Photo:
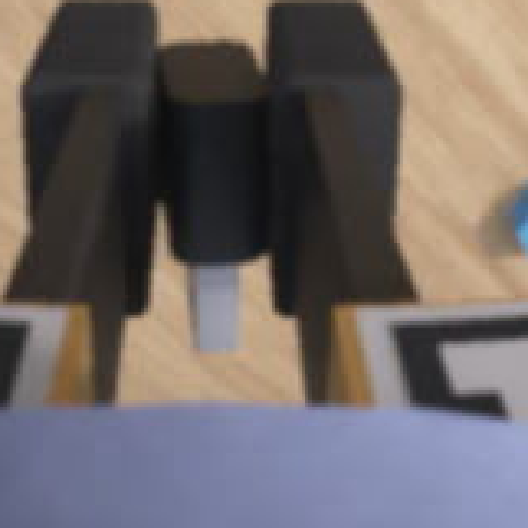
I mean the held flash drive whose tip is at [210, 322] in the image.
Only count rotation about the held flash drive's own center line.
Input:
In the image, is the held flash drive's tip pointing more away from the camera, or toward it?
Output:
Away
